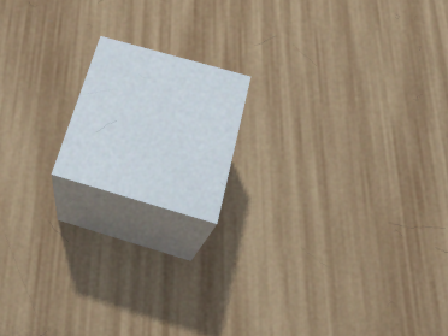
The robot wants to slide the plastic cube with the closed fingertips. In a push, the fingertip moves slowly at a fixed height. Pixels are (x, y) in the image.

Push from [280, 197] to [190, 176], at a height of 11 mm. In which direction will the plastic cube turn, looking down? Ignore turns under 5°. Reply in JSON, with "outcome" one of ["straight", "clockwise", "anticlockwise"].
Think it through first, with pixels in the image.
In the image, it goes mostly left.
The center of mass is at [147, 153]. Projected to the push's height, it's at [144, 164].
The push's line passes through the center of mass.
Pushing left, through the center of mass, slides it with almost no turn.
Answer: {"outcome": "straight"}
